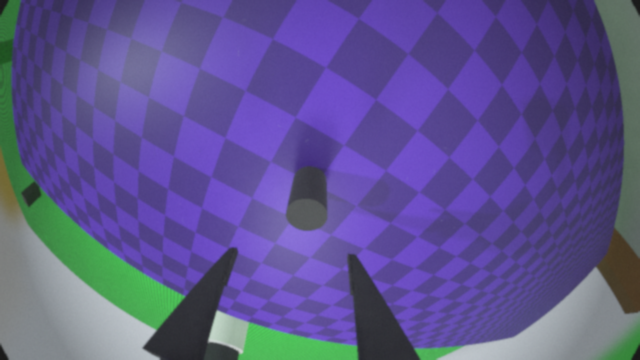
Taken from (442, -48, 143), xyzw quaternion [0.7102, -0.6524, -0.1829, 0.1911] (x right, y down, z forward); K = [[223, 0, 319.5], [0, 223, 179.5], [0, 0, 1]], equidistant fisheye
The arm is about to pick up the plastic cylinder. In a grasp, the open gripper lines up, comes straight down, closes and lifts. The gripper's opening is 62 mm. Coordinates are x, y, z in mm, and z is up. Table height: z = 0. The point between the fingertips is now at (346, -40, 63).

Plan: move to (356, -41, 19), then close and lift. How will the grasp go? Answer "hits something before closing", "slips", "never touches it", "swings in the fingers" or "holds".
holds

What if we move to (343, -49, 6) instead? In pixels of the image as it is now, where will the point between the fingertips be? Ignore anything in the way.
(311, 199)

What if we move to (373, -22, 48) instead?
(261, 195)

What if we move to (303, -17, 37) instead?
(265, 261)

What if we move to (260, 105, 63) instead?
(149, 285)

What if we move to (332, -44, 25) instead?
(303, 227)

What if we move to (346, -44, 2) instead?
(306, 193)

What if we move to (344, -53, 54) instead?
(316, 247)
